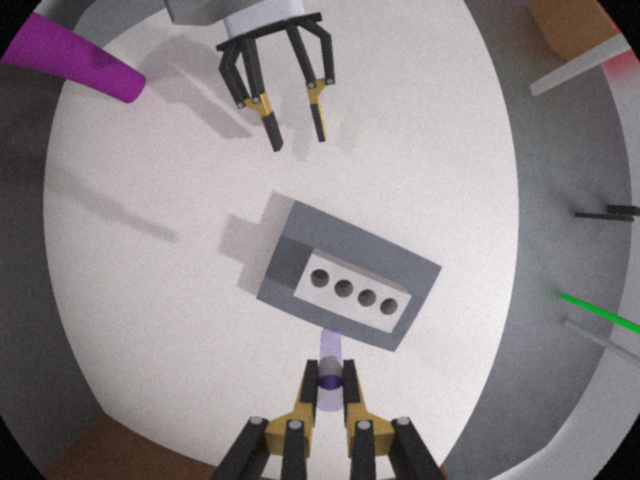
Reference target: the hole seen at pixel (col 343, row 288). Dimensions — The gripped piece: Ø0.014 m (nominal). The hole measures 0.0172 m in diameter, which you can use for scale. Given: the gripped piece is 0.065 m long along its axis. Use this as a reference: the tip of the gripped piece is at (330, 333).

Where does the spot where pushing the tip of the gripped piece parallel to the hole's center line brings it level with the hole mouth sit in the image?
(330, 310)
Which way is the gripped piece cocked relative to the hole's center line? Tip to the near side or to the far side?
near side
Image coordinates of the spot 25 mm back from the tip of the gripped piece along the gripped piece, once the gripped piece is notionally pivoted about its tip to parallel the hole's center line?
(330, 352)
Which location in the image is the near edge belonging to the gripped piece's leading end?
(329, 326)
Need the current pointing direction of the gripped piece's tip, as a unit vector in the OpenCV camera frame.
[0.04, -0.21, 0.98]
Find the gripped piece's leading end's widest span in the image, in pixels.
17
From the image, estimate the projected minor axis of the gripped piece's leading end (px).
13
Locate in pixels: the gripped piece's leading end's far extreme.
(331, 340)
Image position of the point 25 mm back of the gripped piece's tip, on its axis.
(330, 355)
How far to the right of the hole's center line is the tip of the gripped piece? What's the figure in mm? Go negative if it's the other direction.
-13.1
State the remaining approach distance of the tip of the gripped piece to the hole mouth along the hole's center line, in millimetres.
Can't tell exactly at this size: probably 27 to 49 mm. A closer look would help.
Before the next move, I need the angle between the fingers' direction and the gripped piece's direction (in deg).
9.9
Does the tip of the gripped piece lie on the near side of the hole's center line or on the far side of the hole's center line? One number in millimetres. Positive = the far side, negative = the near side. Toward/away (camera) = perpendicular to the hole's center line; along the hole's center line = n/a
19.9
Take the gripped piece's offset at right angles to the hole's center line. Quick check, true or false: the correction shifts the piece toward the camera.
True
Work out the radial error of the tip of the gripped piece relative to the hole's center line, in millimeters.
23.8
